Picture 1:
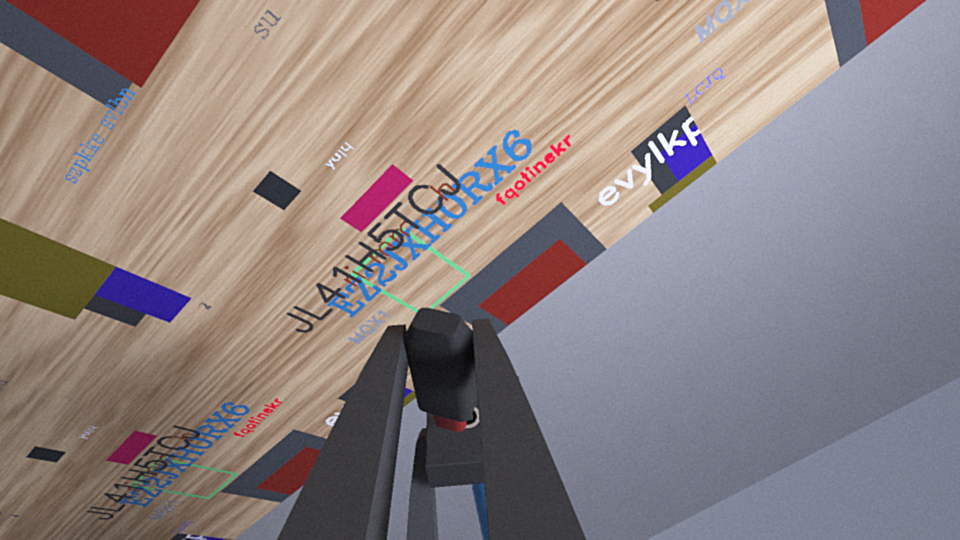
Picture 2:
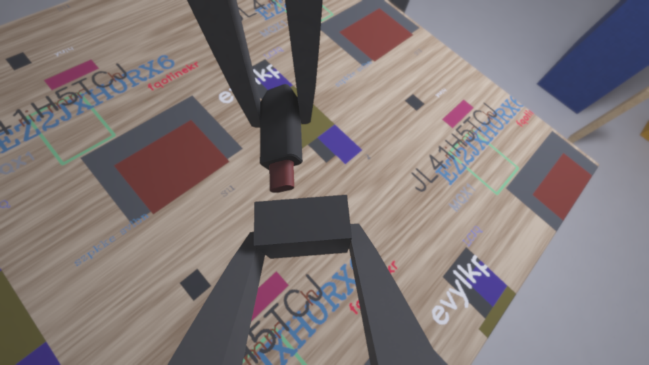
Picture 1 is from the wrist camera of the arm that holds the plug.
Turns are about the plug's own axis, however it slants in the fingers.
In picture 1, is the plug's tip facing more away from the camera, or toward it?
away
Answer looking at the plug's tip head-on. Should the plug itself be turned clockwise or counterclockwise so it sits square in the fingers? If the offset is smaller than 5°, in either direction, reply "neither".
clockwise
